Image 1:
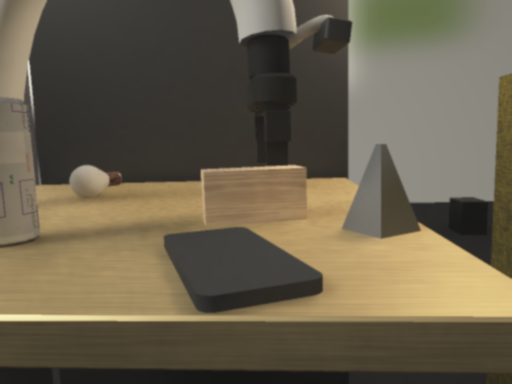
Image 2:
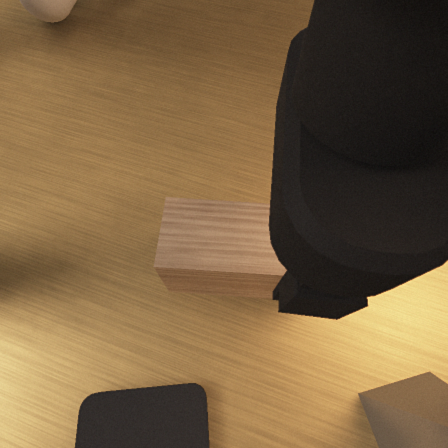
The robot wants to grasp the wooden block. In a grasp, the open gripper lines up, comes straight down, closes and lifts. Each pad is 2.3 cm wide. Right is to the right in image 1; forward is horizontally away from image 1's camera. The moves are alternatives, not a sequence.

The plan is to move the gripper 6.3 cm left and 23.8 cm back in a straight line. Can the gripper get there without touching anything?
Yes

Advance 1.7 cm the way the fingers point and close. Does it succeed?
Yes.

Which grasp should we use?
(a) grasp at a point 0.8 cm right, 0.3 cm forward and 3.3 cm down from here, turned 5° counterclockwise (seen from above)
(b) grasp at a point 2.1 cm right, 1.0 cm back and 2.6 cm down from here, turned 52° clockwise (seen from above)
(a)

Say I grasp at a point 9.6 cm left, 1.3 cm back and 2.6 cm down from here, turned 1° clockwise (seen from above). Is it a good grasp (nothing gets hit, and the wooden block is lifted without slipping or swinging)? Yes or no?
No

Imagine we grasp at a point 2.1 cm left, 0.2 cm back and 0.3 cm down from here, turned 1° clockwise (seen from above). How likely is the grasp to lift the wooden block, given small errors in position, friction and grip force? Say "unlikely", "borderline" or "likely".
borderline

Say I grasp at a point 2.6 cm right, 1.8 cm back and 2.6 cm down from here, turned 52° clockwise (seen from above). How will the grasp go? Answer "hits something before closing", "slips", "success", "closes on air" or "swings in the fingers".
slips

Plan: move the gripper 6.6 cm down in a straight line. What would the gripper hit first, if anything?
The wooden block

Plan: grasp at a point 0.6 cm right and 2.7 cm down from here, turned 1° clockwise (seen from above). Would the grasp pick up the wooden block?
Yes.

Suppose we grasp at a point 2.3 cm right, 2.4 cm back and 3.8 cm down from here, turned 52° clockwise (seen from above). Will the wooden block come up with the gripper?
No.

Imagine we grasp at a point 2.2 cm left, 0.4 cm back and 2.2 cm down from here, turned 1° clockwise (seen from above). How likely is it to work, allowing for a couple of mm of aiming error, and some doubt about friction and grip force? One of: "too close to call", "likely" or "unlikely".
likely

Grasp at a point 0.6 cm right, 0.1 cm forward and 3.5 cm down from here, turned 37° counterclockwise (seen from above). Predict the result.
A finger hits the wooden block on the way in.

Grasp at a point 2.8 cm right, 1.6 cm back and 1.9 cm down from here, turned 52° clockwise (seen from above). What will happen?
It slips out as the fingers close.

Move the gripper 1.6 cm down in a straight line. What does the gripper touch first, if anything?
Nothing

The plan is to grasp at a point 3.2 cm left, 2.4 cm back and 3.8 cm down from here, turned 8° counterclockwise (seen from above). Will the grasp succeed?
No
